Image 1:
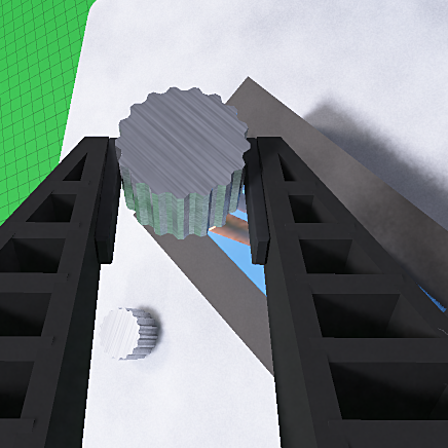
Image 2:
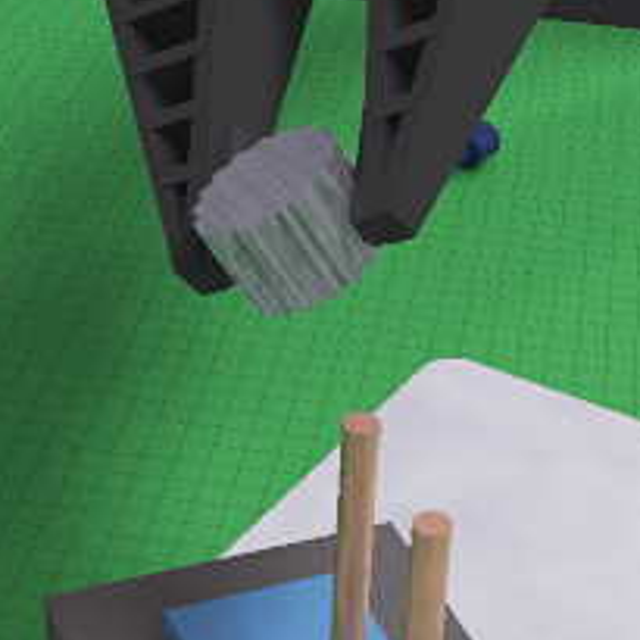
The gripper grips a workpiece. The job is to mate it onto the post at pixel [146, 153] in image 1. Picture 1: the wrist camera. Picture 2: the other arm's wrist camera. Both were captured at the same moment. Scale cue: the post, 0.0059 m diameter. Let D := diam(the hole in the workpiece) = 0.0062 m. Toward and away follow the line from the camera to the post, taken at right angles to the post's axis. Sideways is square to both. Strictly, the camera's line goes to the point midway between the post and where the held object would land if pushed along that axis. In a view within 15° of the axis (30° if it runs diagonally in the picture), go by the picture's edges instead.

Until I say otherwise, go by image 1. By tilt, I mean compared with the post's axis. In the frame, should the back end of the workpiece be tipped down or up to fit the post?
down

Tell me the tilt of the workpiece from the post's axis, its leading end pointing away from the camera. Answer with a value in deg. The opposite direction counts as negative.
18

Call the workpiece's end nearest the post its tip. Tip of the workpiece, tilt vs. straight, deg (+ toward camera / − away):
-18°

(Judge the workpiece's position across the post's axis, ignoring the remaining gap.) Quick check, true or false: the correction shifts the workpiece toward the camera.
False

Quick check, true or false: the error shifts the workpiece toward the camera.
True
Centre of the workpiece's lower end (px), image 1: [182, 184]
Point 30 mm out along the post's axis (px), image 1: [73, 116]
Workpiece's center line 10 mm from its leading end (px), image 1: [182, 156]
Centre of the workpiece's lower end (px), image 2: [319, 260]
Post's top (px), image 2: [432, 523]
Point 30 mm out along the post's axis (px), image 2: [449, 342]
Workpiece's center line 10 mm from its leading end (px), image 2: [283, 209]
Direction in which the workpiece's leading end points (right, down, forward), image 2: [0.47, 0.70, 0.54]
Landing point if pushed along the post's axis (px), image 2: [311, 413]
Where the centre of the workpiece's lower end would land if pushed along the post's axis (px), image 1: [238, 210]
